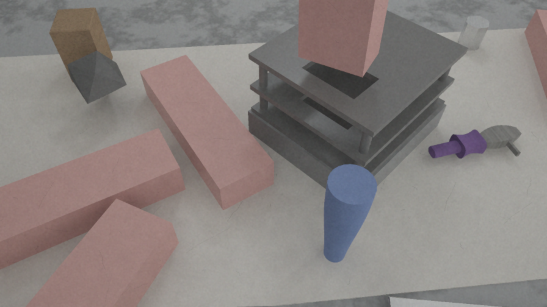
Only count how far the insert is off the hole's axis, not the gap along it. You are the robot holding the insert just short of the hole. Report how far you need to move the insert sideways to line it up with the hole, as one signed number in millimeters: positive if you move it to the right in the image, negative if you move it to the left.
+2.3 mm

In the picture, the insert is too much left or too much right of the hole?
Too much left

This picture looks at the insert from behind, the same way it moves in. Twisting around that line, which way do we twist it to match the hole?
Clockwise.

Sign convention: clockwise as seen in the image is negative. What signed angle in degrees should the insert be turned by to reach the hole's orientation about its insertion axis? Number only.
-14

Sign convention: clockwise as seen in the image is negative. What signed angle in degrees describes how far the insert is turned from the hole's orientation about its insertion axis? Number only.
14

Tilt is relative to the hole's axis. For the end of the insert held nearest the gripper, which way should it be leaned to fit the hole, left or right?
right

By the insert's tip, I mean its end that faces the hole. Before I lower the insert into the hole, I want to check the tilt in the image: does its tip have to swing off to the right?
No
